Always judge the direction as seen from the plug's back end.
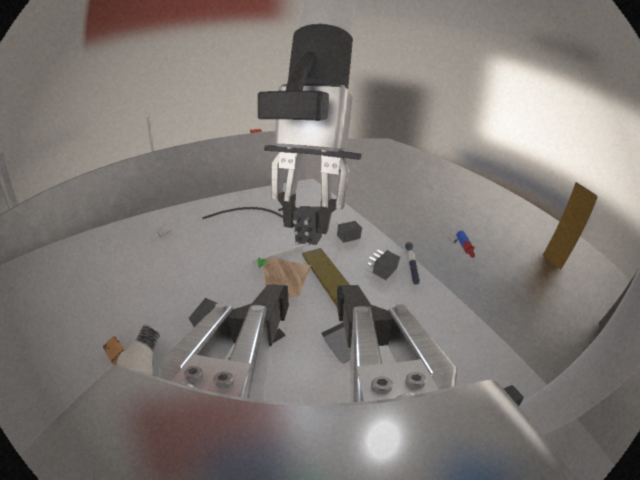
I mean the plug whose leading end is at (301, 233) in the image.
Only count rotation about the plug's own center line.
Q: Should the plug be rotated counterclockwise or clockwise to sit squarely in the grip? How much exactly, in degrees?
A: 7 degrees counterclockwise
